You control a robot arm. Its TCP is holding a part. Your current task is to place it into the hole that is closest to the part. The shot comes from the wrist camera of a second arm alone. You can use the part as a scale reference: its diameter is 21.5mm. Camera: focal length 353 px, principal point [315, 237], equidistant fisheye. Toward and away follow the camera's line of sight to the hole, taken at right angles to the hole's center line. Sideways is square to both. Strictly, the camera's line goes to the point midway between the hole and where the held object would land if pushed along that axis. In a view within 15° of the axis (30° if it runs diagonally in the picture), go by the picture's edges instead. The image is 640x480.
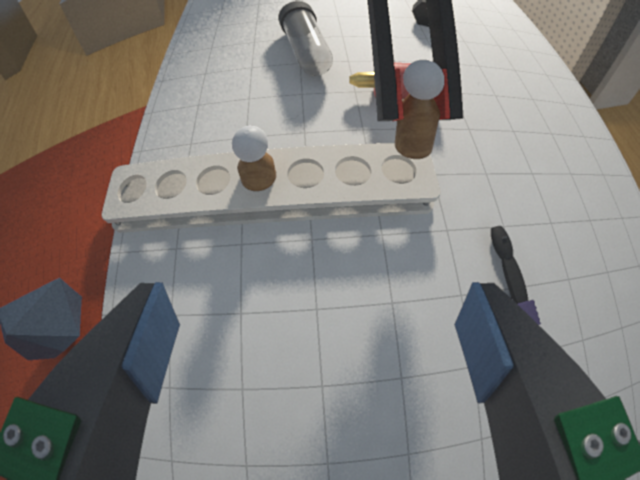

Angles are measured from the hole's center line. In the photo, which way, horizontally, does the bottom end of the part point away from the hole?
Right
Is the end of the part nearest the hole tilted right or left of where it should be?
right
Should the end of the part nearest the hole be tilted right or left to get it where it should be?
left
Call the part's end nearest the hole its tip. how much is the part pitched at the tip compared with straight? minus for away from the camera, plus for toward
+4°
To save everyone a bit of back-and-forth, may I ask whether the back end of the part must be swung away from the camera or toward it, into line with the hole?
Toward
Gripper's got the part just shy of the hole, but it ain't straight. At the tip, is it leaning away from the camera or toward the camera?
Toward
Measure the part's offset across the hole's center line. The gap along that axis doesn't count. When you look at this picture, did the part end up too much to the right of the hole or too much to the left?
right
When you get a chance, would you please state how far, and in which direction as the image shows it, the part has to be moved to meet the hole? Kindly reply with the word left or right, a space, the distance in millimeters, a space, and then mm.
left 4.0 mm
